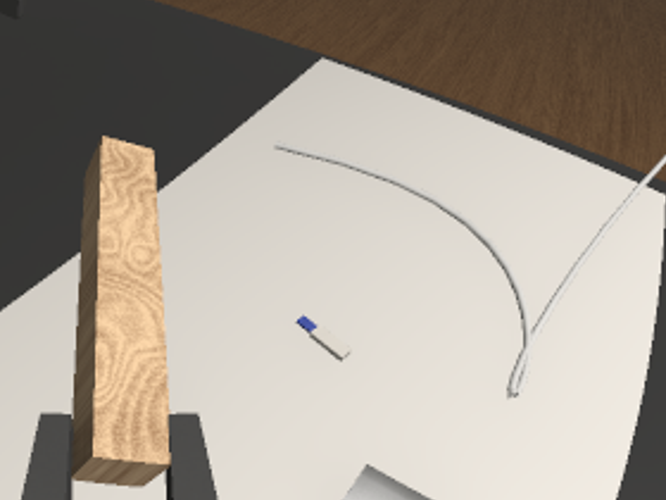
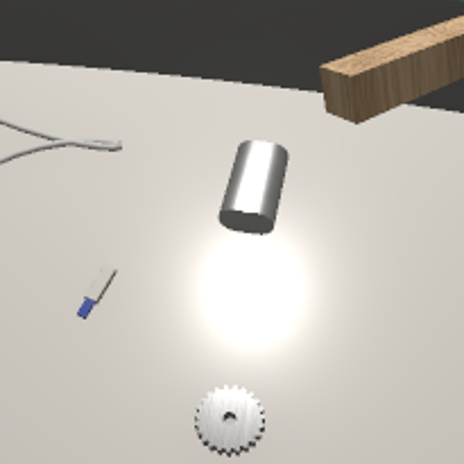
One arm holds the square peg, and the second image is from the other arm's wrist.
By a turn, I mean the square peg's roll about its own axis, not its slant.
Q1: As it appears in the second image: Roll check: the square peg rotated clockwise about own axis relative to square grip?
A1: no

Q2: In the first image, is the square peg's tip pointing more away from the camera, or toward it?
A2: away

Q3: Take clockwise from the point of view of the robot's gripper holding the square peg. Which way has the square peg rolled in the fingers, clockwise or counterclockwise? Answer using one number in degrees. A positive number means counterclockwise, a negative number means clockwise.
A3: -20

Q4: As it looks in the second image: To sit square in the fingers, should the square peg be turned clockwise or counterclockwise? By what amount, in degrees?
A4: clockwise, 20°

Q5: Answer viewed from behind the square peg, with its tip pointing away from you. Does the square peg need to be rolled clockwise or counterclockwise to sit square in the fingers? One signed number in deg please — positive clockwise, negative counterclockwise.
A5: -20
